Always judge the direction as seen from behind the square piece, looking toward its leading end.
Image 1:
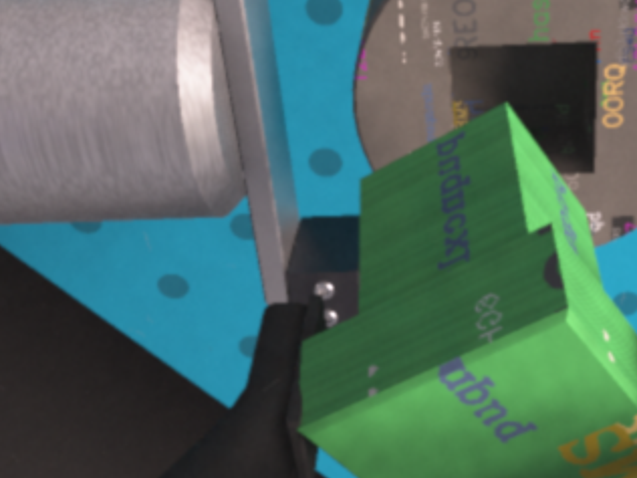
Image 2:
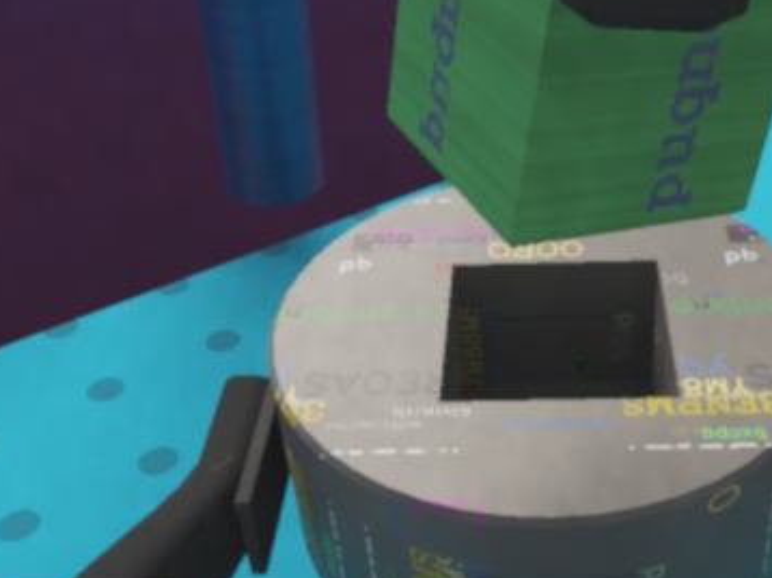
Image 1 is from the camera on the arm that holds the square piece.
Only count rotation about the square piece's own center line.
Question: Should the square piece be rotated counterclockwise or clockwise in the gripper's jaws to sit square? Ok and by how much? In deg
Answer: 28.7° clockwise
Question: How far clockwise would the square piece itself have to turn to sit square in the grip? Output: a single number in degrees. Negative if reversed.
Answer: 28.7
